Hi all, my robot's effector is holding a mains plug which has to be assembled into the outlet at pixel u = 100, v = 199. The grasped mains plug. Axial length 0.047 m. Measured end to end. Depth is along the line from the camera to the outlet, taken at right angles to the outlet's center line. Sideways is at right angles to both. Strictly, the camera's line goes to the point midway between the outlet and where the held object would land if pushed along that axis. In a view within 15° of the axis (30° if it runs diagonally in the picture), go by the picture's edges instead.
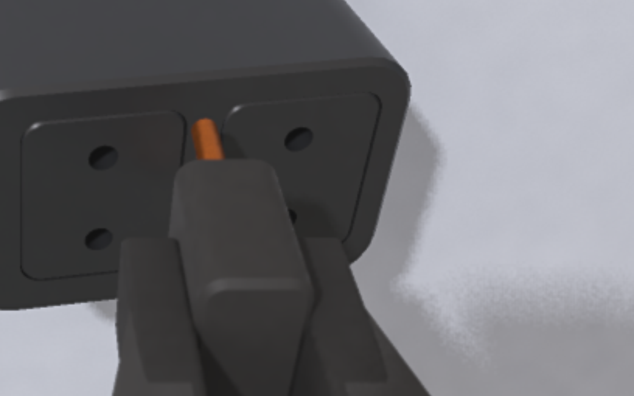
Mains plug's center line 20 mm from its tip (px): (215, 249)
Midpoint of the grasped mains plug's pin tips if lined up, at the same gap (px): (110, 226)
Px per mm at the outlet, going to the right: 5.5
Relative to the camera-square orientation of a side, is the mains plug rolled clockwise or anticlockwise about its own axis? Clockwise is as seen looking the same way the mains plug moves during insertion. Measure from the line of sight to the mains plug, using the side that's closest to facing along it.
Clockwise
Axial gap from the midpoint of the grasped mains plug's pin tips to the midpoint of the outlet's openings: 7.6 mm
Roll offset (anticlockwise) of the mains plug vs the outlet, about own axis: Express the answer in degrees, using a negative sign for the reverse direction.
0
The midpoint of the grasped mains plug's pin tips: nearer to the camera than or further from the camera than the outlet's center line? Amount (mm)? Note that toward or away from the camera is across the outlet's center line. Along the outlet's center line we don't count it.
Nearer, 3.7 mm
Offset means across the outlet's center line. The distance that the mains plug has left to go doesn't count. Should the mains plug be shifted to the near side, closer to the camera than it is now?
No
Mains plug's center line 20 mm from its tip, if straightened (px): (235, 248)
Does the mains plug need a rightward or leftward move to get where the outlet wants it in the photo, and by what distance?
Leftward, 17.7 mm
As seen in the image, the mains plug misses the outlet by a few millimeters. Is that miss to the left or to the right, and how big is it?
To the right, 17.7 mm
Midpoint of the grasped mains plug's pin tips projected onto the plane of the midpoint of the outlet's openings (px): (185, 148)
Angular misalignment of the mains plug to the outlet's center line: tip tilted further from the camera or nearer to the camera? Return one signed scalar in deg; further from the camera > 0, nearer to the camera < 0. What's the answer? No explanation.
4
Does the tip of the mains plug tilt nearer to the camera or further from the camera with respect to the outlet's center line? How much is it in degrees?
Further, 4 degrees
